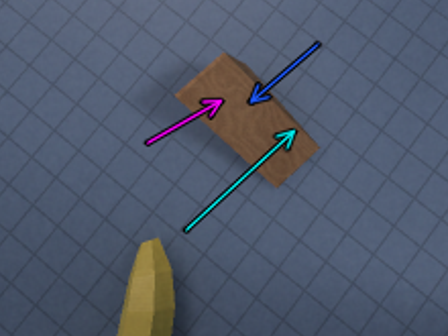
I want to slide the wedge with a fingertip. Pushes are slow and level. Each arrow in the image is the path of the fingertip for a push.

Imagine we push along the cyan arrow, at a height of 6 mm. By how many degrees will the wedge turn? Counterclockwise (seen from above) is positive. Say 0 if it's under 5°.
49
